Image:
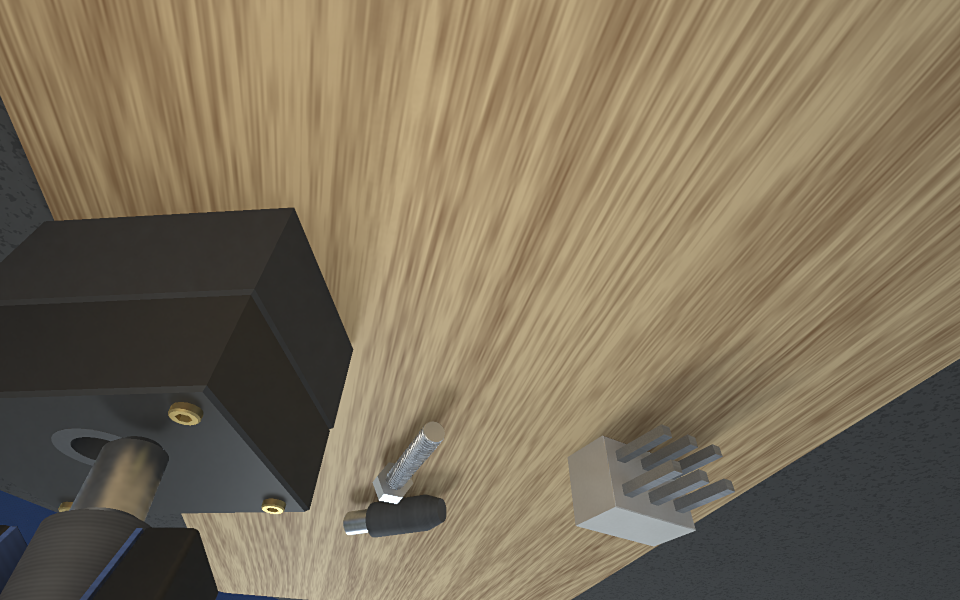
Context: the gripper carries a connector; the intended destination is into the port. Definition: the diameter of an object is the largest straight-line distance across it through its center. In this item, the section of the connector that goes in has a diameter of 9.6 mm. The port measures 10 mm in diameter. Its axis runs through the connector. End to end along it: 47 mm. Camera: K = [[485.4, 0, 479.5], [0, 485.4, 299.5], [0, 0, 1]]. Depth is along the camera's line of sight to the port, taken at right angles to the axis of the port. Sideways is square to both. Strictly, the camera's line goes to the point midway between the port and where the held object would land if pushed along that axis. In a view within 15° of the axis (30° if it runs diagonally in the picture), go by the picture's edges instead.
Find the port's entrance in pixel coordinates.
(103, 450)

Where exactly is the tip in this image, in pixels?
(139, 447)

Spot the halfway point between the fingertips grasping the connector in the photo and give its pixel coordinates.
(93, 561)

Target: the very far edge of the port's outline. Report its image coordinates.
(97, 460)

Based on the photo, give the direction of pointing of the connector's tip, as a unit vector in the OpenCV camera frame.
[-0.12, -0.65, 0.75]

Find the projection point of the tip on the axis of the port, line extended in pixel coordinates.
(96, 462)

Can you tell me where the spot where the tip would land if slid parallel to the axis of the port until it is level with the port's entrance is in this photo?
(146, 435)

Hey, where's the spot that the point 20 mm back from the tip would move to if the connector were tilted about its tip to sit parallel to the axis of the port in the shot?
(65, 583)

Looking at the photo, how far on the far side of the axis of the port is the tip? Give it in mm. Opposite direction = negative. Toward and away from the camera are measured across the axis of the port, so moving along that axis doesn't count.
-11

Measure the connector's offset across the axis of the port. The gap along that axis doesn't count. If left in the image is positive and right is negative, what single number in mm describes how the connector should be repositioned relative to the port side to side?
+5 mm

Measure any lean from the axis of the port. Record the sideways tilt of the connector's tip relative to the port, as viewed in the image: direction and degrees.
Left, 3°

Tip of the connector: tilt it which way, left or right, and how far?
3° to the right

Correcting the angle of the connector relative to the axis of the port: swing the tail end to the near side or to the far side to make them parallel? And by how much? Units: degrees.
Far side, 8°

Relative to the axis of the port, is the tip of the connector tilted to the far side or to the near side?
Far side
